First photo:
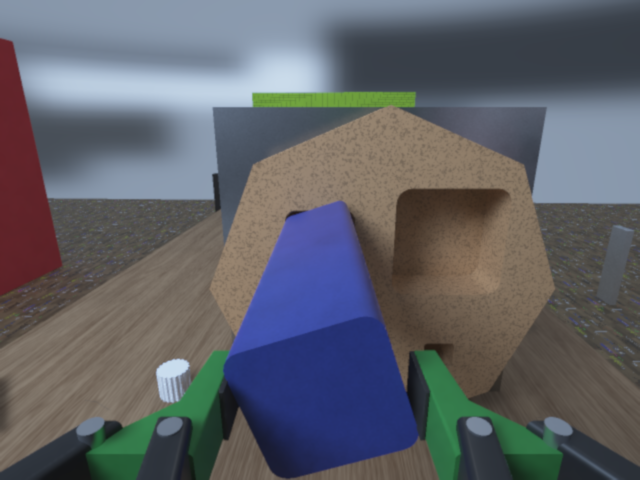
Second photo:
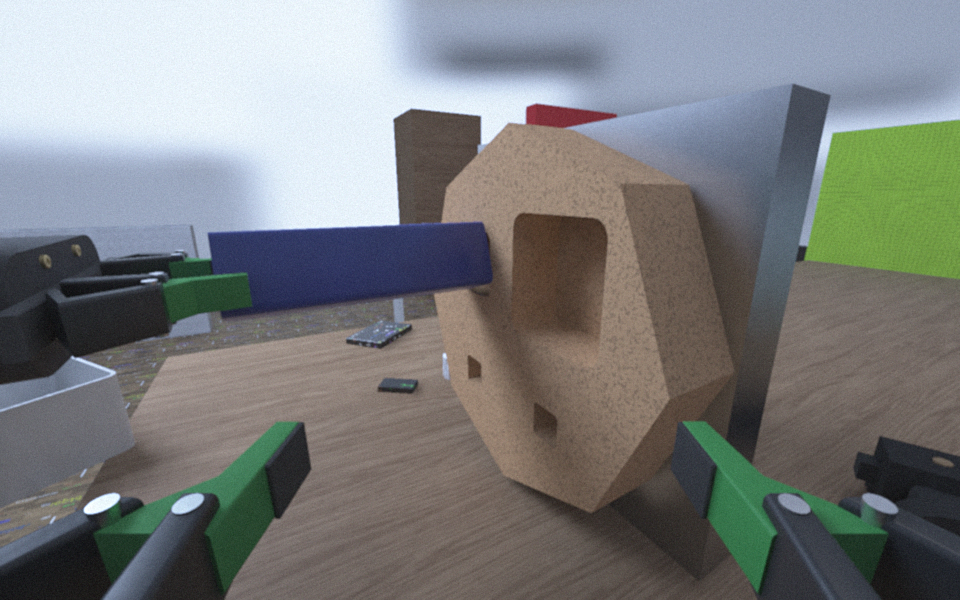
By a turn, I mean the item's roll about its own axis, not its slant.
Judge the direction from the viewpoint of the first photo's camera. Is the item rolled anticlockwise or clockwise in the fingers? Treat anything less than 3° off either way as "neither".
Anticlockwise

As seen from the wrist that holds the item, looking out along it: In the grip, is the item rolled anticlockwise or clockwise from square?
Anticlockwise

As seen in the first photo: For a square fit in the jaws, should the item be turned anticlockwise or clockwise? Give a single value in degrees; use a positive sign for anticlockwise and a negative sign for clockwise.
-18

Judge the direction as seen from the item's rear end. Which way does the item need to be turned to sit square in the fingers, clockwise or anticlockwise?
Clockwise

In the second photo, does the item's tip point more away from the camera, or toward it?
Away
